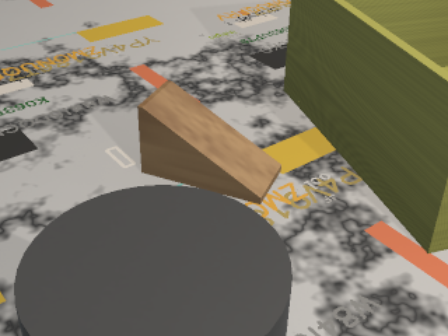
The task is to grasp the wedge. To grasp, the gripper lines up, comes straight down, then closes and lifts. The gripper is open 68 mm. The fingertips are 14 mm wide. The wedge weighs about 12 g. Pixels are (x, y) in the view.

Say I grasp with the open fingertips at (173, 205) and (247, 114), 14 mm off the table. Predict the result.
It's held firmly, and lifts cleanly.
